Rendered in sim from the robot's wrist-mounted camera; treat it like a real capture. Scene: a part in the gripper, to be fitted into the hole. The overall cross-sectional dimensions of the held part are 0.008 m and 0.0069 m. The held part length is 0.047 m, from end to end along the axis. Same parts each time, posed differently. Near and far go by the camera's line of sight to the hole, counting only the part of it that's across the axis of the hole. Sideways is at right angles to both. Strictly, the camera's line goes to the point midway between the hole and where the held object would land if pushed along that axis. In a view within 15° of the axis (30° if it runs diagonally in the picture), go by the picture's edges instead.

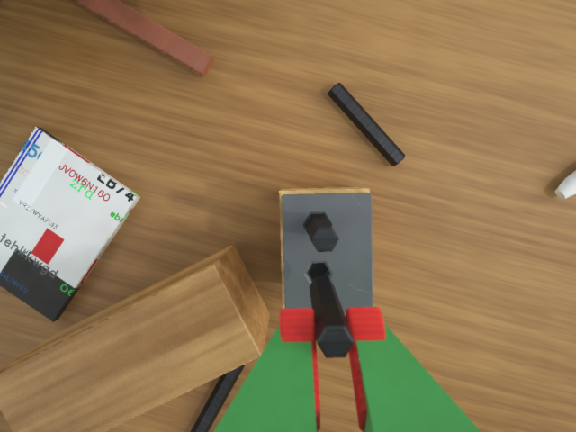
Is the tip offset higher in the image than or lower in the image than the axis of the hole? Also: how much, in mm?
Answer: 0.0 mm

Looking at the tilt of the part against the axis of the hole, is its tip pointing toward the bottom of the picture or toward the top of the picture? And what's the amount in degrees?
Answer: 0°

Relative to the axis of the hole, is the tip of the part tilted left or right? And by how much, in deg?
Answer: 0°
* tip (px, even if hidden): [321, 286]
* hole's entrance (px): [318, 273]

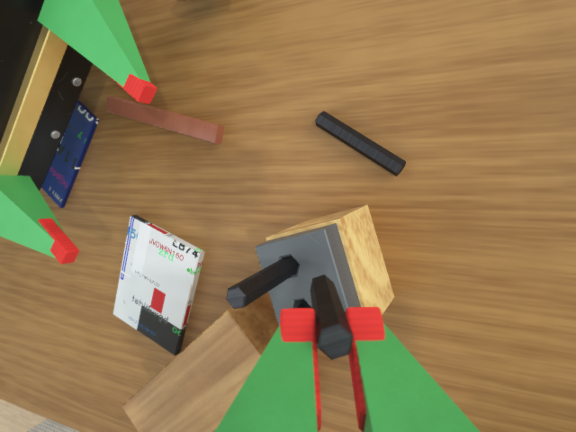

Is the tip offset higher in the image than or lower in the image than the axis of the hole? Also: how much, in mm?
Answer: 19.9 mm higher

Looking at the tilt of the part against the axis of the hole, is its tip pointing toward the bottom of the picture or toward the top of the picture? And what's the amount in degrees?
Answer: 6° down

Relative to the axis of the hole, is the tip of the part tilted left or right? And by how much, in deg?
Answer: 25° left
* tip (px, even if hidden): [321, 286]
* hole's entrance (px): [300, 309]

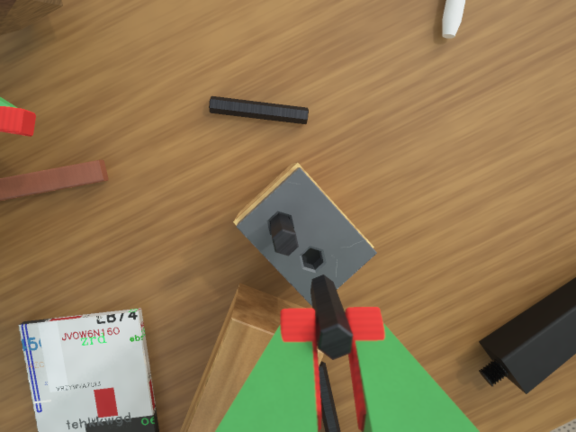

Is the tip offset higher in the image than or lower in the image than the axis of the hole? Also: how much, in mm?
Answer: 3.5 mm lower

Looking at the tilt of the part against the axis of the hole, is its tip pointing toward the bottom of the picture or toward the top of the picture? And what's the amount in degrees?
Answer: 2° down

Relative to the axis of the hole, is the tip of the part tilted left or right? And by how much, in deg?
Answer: 4° right
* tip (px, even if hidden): [321, 286]
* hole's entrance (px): [312, 259]

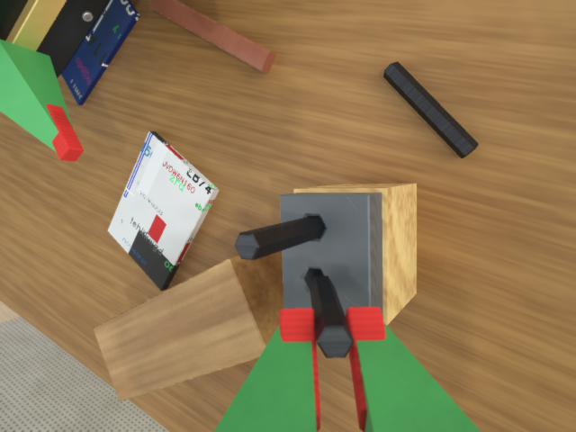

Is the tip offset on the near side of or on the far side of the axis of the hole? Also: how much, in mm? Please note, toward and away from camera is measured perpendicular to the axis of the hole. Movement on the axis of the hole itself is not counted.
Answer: 4.2 mm to the near side

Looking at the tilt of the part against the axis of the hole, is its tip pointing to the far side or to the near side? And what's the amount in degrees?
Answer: 27° to the far side

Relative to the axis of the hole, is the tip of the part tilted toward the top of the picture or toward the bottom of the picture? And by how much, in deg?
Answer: 14° up
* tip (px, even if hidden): [321, 286]
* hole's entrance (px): [313, 280]

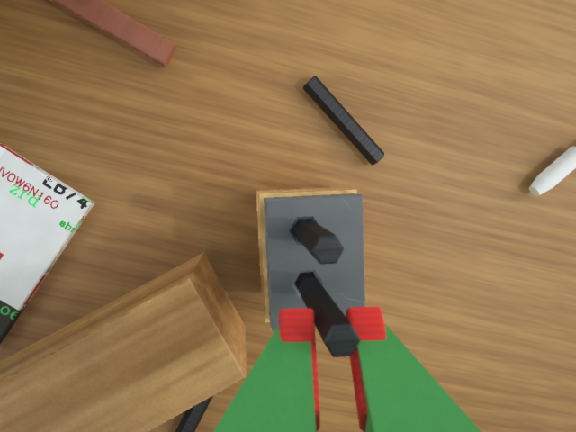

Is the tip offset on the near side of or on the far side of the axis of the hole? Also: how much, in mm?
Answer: 0.0 mm

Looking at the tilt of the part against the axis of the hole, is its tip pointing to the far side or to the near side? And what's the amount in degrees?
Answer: 1° to the far side
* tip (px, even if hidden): [309, 287]
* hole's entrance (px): [307, 284]

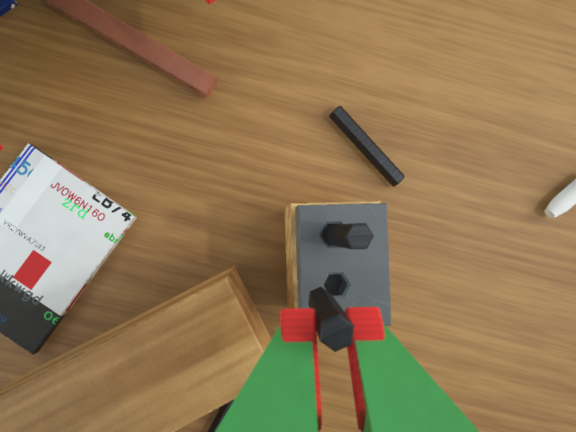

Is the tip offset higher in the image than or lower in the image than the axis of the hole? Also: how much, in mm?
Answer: 2.5 mm lower

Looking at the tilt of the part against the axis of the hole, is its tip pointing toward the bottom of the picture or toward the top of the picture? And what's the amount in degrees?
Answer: 1° down

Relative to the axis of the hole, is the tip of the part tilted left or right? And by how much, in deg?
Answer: 4° right
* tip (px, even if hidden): [319, 298]
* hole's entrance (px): [336, 285]

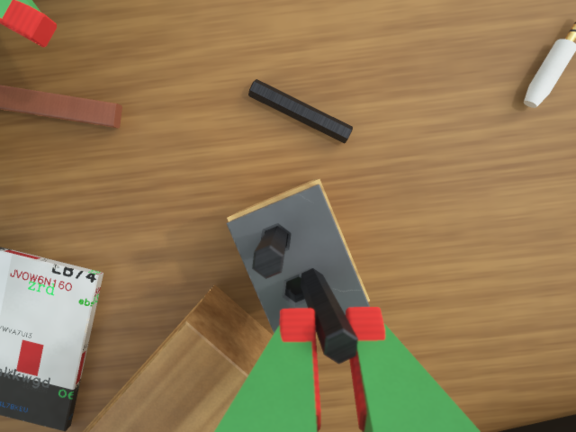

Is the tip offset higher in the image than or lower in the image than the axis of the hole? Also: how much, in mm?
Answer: 3.7 mm higher

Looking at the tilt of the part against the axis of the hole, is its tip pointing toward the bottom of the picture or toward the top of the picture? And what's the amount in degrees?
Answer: 4° up

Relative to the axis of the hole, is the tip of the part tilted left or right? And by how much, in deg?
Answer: 6° left
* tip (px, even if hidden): [311, 279]
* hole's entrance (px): [297, 290]

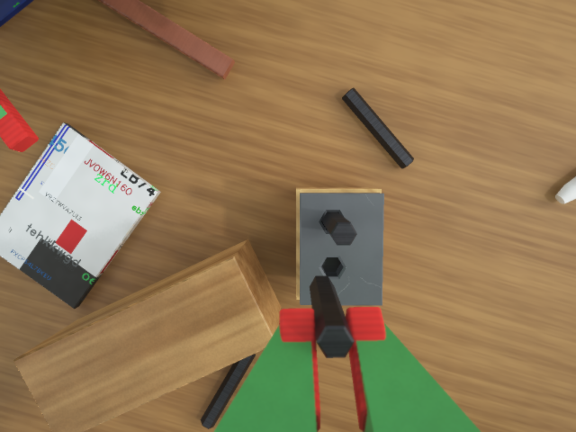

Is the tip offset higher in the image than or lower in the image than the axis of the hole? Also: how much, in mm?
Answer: 0.1 mm lower

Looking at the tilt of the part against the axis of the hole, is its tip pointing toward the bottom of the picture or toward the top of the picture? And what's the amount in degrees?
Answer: 0°

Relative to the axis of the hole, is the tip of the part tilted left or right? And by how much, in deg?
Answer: 0°
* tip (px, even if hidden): [321, 286]
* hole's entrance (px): [332, 267]
